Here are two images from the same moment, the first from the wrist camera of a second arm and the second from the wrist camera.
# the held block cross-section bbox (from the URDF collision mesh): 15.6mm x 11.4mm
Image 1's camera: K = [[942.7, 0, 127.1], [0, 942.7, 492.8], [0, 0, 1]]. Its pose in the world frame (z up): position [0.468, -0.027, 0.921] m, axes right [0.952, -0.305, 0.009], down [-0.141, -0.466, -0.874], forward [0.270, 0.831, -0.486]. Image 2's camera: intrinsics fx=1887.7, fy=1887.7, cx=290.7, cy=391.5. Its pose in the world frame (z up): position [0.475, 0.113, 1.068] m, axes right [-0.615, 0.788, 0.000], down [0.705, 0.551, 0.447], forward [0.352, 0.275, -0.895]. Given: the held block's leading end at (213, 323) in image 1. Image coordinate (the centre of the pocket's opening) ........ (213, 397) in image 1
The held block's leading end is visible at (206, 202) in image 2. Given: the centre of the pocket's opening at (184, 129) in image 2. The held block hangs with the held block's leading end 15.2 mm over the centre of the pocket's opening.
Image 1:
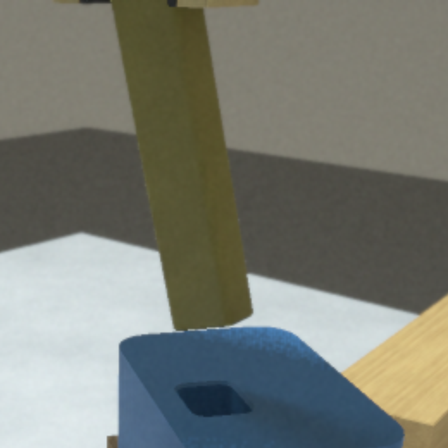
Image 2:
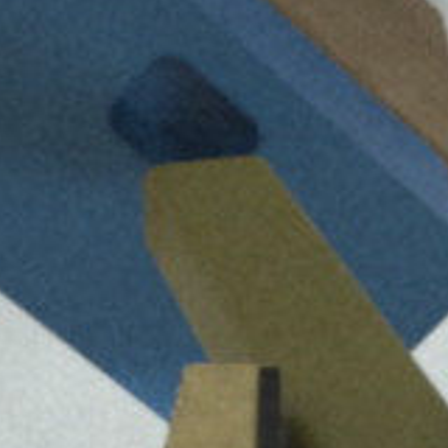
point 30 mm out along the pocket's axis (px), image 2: (170, 214)
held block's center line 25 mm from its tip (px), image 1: (192, 205)

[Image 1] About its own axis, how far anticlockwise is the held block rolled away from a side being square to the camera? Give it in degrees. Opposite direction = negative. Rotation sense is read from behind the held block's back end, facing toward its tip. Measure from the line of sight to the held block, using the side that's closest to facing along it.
-32
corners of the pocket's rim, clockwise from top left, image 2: (165, 46), (269, 136), (201, 208), (98, 122)
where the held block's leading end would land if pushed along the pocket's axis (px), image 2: (210, 160)

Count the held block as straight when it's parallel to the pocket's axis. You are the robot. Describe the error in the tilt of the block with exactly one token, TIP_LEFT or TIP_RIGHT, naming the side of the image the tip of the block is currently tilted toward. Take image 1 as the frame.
TIP_RIGHT

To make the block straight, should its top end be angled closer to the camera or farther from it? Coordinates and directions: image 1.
It should be angled closer to the camera.
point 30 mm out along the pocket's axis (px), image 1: (221, 262)

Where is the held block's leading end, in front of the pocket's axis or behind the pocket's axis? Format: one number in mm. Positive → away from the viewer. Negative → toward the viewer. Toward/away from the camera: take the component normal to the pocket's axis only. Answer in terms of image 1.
5
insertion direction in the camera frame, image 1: [-0.01, 0.87, 0.49]

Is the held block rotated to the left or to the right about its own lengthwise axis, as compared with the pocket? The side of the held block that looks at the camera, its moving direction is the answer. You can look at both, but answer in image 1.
right
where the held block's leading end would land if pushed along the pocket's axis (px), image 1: (210, 388)

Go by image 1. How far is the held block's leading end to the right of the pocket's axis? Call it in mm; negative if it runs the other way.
-1

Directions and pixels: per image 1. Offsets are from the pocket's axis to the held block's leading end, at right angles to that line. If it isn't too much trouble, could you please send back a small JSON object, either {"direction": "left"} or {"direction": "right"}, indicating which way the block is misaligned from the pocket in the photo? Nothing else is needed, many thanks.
{"direction": "left"}
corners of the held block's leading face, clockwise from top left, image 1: (174, 331), (197, 320), (253, 315), (231, 326)
